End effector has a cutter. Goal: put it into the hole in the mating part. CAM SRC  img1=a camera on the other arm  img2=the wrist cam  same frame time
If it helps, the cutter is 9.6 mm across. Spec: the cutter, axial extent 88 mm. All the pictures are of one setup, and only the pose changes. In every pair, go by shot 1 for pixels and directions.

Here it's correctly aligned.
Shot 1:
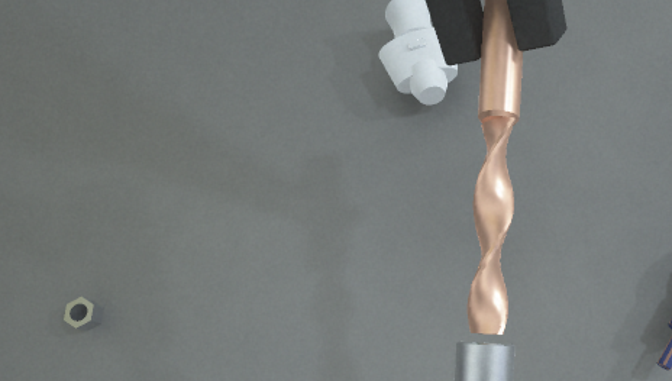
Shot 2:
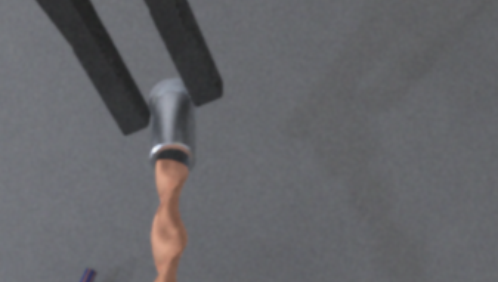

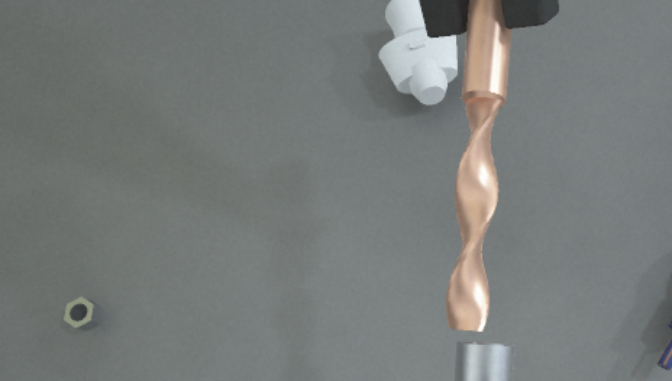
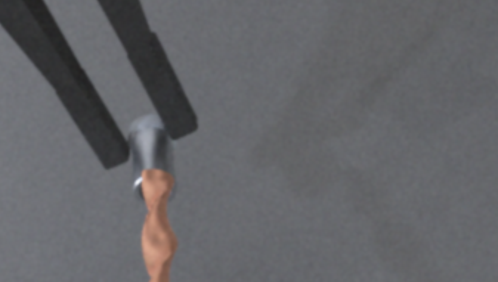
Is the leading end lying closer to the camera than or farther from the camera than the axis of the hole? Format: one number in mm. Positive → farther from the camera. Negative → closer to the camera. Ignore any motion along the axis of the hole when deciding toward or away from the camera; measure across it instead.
-7.4

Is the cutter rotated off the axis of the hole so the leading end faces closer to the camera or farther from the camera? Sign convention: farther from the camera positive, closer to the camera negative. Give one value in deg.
+1
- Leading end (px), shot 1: [465, 330]
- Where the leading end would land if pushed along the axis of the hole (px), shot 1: [465, 341]

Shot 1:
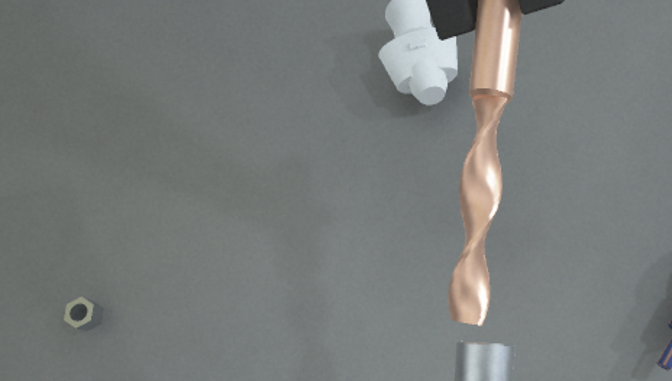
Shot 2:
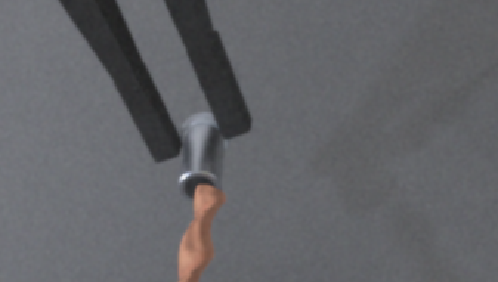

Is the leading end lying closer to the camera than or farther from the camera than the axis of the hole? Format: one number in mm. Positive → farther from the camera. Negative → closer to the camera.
-1.0

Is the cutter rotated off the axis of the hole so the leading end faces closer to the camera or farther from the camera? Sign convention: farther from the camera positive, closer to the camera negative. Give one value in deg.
+7
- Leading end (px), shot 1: [466, 322]
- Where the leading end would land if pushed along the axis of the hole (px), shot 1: [465, 341]
